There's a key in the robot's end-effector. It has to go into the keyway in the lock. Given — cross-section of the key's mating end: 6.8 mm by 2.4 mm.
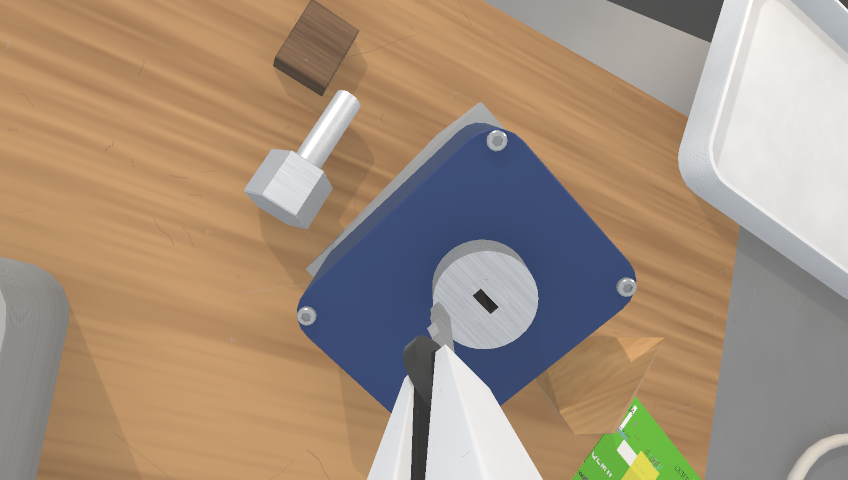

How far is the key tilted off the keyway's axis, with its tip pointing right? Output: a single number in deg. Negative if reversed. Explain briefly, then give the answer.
Tip at (437, 306)
20 mm back along its center line: (440, 340)
If it were straight, that would be at (440, 340)
The difference has a component of 0.0 px left
At about 4.34 px/mm, that's 0.0 / 4.34 = 0.0 mm
Its tail end leans asin(0.0 / 20) = 0° that way
Final answer: 0

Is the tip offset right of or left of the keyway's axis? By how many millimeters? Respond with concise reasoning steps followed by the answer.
Tip at (437, 306), keyway at (485, 301)
Gap along the axis ≈ 4.4 mm
Pushed straight in, it lands at (437, 300)
Its miss has a component of 47.1 px left
Scale that way ≈ 3.61 px/mm
Offset = 47.1 / 3.61 = 13.0 mm
Final answer: 13.0 mm left

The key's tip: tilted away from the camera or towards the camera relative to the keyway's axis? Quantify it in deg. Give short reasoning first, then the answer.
Tip at (437, 306)
20 mm back along its center line: (440, 340)
If it were straight, that would be at (440, 340)
The difference has a component of 0.0 px towards the camera
At about 3.97 px/mm, that's 0.0 / 3.97 = 0.0 mm
Its tail end leans asin(0.0 / 20) = 0° that way
Final answer: 0°

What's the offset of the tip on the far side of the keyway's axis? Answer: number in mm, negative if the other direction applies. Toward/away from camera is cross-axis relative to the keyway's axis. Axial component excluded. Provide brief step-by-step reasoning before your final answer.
Tip at (437, 306), keyway at (485, 301)
Gap along the axis ≈ 4.4 mm
Pushed straight in, it lands at (437, 300)
Its miss has a component of 9.6 px towards the camera
Scale that way ≈ 3.36 px/mm
Offset = 9.6 / 3.36 = 2.9 mm
Final answer: -2.9

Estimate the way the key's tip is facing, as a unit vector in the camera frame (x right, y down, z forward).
[0.00, -0.26, 0.96]

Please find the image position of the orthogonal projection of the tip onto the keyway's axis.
(487, 307)

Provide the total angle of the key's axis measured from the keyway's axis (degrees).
0
